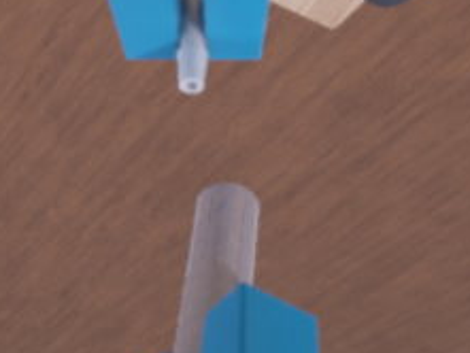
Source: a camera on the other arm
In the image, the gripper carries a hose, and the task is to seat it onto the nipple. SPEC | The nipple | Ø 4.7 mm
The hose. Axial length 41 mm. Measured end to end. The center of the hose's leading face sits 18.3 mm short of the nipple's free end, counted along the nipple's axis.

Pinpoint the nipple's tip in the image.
[191, 85]
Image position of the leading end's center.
[228, 203]
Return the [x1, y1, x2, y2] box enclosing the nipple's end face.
[179, 78, 203, 92]
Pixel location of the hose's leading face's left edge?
[197, 200]
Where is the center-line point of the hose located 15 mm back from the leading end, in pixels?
[218, 282]
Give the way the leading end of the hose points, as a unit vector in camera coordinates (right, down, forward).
[0.06, -0.62, 0.78]
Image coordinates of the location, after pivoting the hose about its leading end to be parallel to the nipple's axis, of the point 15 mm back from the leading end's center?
[227, 298]
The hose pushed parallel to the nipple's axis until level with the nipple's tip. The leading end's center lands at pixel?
[229, 102]
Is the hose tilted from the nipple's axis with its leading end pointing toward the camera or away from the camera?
away
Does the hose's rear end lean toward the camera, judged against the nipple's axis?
yes
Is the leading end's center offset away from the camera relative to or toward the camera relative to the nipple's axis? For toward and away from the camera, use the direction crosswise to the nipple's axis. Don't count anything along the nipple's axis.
away
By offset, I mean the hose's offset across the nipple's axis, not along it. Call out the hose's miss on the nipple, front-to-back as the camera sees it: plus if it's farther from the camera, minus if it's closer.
+4.1 mm
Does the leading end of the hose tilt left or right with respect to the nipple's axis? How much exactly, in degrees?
right, 5°
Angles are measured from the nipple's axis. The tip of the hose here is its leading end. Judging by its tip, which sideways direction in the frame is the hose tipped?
Right
